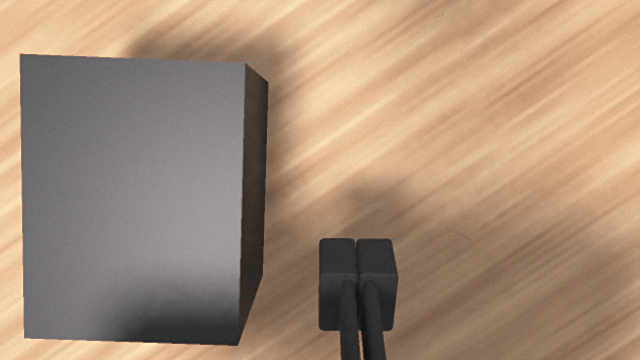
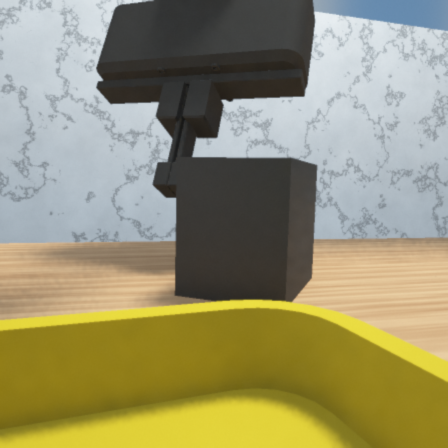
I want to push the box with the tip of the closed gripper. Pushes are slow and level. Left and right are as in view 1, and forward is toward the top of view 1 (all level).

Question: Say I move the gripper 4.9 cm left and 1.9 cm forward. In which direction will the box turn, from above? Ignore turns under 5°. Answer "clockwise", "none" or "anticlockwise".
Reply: none

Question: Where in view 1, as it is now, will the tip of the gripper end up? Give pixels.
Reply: (162, 193)

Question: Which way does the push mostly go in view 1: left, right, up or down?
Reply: left

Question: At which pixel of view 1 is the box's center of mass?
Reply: (167, 188)
